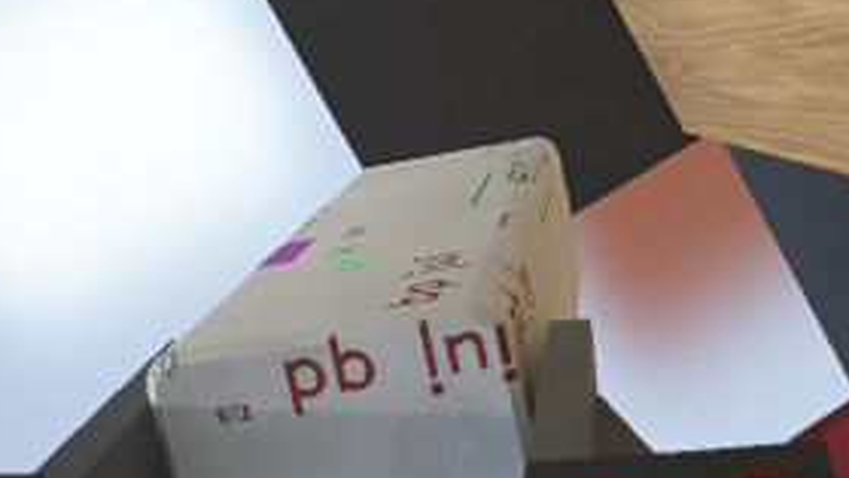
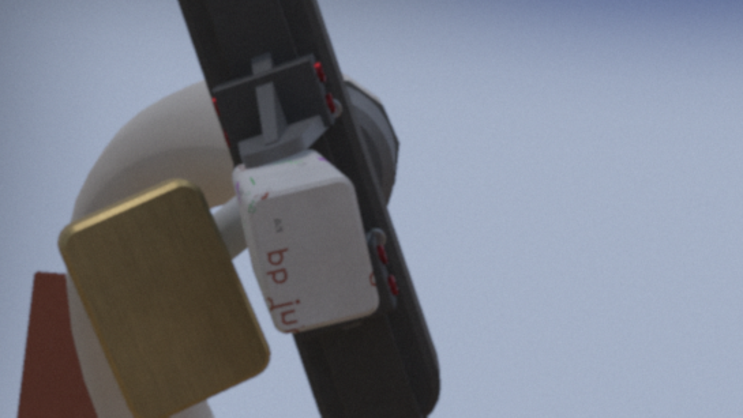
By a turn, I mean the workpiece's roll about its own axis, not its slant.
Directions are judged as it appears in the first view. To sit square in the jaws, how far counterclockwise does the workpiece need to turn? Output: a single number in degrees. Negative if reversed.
-6
